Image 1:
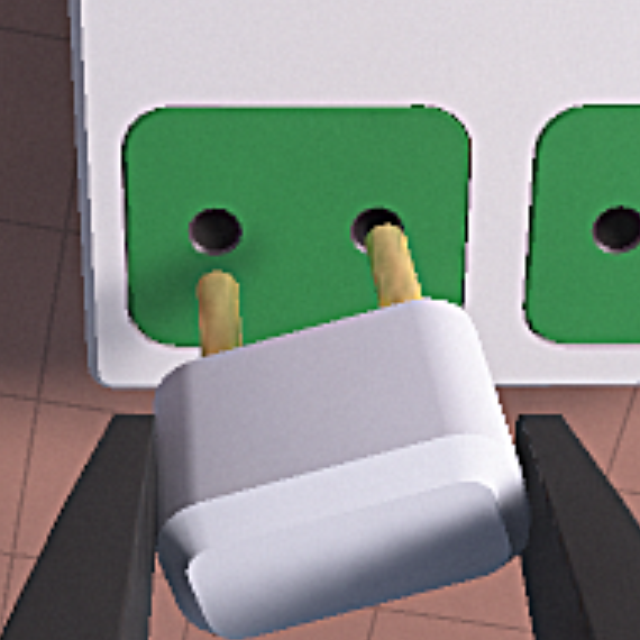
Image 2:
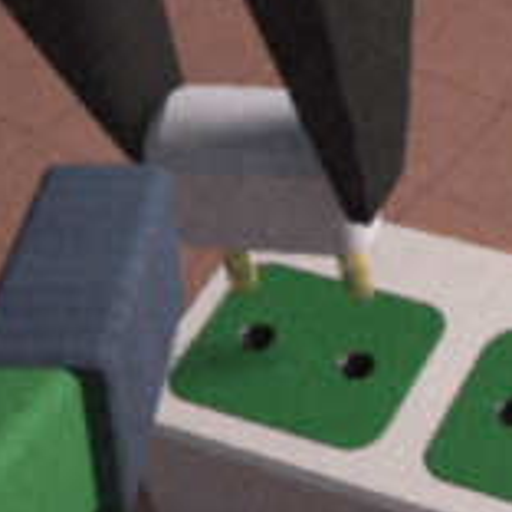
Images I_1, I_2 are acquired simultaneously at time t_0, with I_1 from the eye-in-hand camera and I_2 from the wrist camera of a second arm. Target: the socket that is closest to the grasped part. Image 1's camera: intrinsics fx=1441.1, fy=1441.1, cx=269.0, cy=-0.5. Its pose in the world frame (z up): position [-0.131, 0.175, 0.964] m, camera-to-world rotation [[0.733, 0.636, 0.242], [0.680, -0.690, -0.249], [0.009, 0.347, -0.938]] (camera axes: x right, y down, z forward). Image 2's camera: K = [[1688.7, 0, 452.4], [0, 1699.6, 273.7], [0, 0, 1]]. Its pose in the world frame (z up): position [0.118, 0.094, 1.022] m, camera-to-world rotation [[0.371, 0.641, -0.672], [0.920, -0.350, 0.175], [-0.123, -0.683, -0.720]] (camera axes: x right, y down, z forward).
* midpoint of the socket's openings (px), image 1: x=296, y=231
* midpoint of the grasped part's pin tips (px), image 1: x=300, y=261
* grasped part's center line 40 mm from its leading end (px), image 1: x=347, y=548
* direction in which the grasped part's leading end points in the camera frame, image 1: [-0.08, -0.44, 0.89]
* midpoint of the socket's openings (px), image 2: x=306, y=351
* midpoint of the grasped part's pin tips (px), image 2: x=302, y=291
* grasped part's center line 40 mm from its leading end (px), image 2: x=253, y=126
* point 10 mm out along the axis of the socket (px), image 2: x=294, y=310
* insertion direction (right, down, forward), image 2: [0.12, 0.68, 0.72]
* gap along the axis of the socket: 12 mm
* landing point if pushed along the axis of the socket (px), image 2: x=315, y=338
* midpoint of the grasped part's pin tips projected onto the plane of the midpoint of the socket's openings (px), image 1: x=297, y=209

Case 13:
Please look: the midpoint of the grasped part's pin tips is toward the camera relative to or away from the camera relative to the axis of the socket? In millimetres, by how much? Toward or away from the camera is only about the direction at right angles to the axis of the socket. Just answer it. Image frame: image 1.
toward, 3 mm

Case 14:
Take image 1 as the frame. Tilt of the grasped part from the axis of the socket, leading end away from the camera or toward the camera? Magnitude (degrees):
toward, 6°

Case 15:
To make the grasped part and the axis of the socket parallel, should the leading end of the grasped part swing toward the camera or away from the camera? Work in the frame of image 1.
away

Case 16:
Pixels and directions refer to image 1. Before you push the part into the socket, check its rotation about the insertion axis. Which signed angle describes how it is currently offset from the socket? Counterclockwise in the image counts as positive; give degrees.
+16°

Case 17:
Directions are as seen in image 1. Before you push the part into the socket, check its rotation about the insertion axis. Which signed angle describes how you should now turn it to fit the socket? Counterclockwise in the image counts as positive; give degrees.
-16°

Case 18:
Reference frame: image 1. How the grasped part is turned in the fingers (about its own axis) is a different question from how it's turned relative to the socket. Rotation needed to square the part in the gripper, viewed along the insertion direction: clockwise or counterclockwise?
Clockwise
